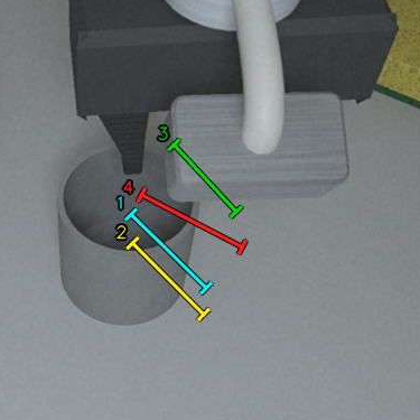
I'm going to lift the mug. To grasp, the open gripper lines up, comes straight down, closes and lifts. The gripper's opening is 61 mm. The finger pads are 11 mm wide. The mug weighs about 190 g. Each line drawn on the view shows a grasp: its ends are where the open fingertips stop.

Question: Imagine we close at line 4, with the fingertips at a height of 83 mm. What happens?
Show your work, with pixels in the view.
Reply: Open fingertips: (141, 194) and (242, 247)
Way in: clear.
Between the pads: nothing. They close 7 mm short of it.
Answer: The fingers miss it, and close on air.
